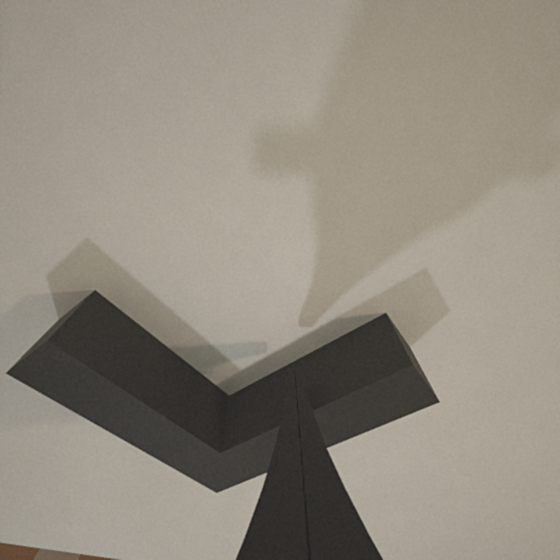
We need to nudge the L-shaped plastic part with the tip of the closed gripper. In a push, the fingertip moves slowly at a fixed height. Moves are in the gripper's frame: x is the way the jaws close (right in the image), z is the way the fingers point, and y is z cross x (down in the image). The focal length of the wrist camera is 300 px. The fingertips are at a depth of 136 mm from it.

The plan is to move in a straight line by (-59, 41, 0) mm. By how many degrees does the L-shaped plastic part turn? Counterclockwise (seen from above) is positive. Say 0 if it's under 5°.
0

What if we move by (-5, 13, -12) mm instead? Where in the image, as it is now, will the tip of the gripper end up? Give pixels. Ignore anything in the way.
(282, 414)

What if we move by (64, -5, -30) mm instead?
(474, 428)
